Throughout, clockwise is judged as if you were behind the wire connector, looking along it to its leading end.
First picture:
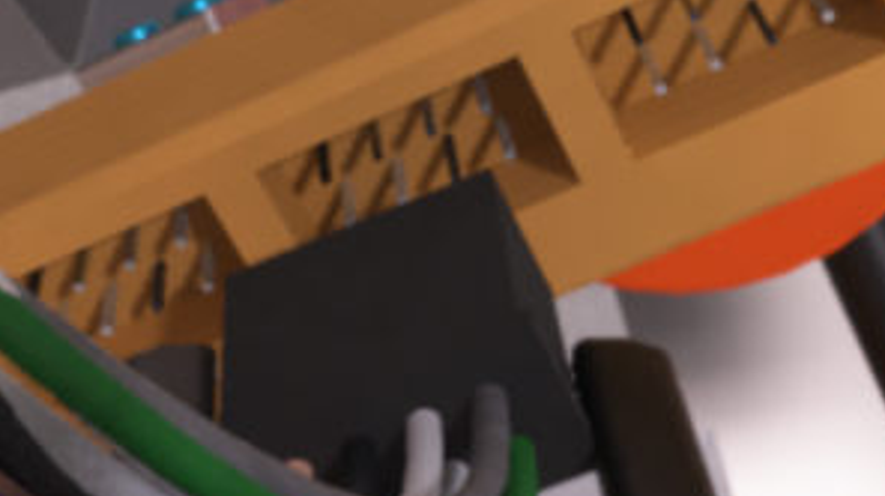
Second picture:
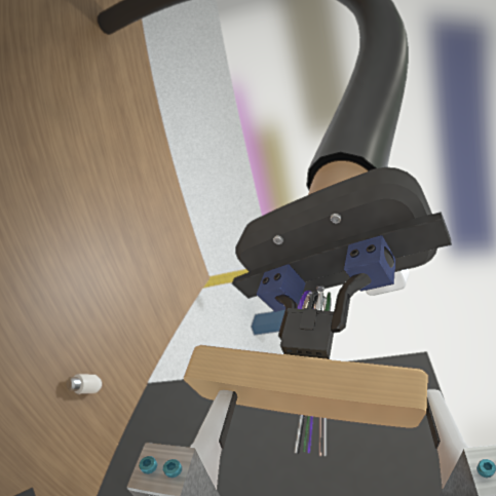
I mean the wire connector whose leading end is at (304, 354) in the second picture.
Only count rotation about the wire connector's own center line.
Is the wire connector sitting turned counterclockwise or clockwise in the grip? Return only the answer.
counterclockwise
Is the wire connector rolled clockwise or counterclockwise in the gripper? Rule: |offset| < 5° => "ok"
counterclockwise
